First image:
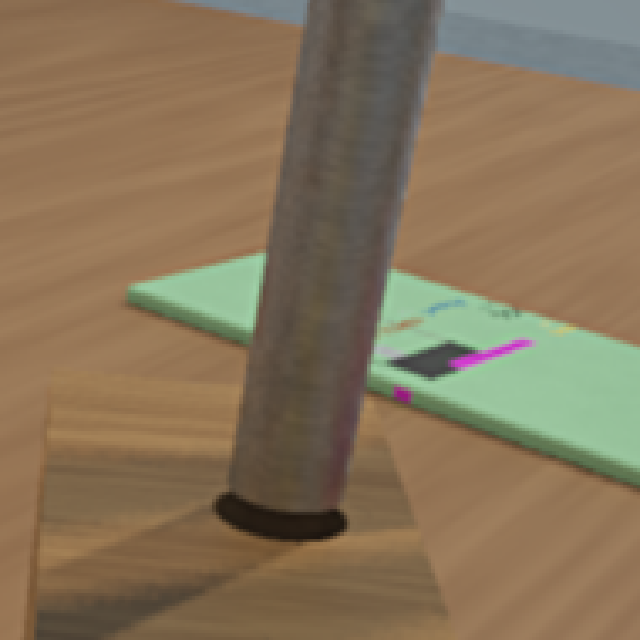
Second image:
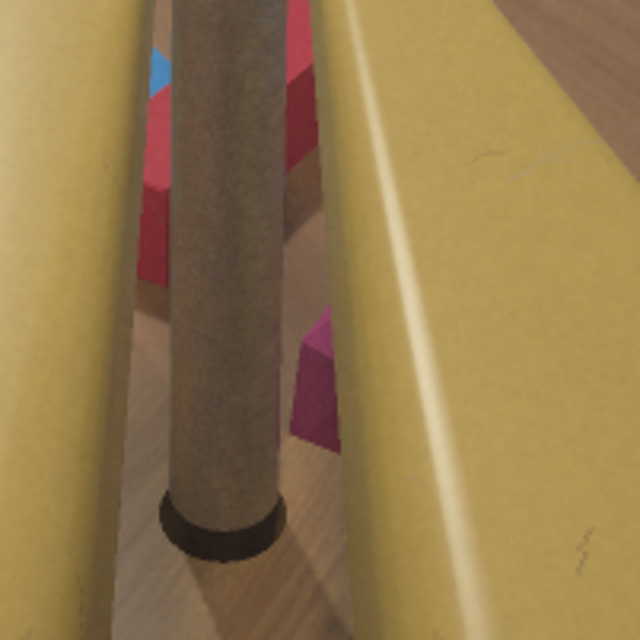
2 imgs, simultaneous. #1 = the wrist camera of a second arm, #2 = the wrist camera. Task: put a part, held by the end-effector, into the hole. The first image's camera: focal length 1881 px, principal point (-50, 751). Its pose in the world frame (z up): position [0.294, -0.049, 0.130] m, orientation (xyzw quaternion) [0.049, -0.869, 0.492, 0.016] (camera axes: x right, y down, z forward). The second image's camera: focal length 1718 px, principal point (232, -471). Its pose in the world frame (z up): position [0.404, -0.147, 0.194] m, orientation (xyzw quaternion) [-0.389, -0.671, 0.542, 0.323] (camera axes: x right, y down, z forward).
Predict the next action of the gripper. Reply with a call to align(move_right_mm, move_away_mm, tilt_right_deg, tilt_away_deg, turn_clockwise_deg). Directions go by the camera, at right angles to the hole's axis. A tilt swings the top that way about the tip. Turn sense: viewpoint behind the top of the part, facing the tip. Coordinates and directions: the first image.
align(-0.1, 0.0, 0, 0, 0)
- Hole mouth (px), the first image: (280, 514)
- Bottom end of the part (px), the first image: (285, 488)
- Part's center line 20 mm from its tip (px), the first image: (322, 288)
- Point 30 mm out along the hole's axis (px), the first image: (334, 210)
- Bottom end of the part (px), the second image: (224, 489)
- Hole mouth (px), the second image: (222, 512)
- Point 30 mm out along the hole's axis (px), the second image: (226, 258)
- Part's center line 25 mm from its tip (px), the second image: (226, 276)
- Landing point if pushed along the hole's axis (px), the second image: (223, 512)
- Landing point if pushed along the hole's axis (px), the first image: (280, 514)
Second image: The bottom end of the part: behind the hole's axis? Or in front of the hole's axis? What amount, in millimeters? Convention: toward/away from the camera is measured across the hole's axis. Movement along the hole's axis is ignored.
0.0 mm
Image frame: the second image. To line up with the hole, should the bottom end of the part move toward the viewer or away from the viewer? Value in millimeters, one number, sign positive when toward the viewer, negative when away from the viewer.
0.0
